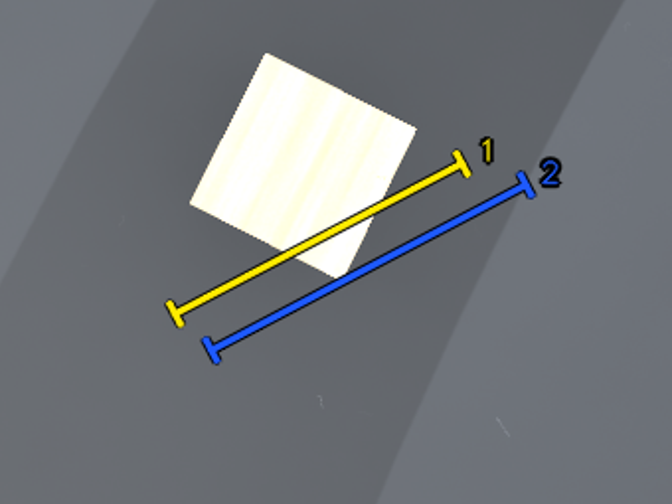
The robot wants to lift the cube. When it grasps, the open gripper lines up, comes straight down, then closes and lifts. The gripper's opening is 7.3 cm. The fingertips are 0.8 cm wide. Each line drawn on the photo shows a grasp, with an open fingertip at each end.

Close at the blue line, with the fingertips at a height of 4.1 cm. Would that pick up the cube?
No
